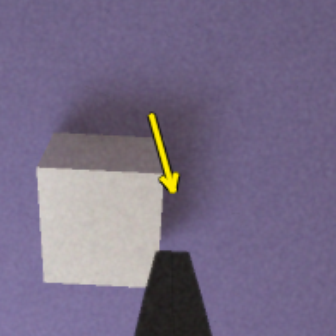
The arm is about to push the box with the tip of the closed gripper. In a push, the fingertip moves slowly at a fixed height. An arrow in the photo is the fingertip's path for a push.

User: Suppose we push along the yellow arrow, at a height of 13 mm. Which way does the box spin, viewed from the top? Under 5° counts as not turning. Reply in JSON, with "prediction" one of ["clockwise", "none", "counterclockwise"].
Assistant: {"prediction": "clockwise"}
